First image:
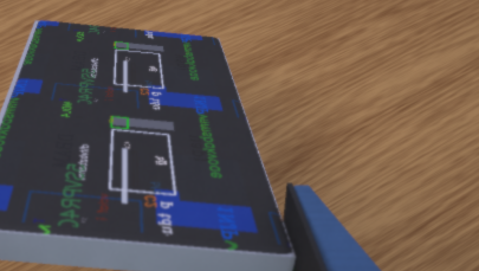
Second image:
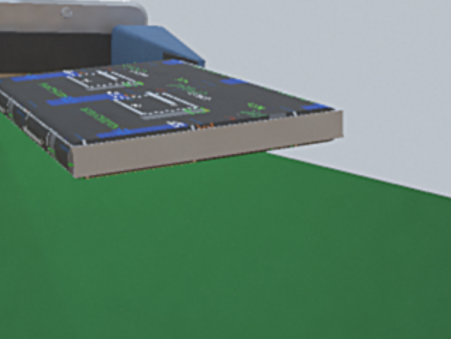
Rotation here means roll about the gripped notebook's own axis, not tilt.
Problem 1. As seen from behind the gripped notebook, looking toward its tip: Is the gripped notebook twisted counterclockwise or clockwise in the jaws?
clockwise
